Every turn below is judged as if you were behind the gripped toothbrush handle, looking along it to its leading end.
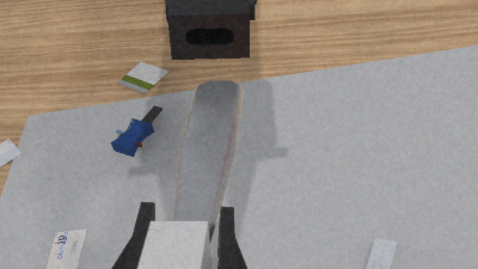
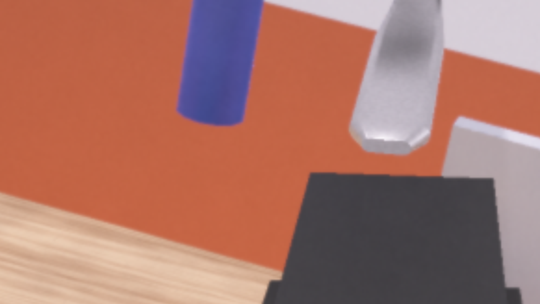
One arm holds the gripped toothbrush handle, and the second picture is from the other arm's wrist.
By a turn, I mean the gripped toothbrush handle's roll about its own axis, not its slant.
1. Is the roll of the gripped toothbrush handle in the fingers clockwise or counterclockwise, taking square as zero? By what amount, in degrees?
counterclockwise, 7 degrees
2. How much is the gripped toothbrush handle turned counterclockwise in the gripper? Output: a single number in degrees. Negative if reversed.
+7
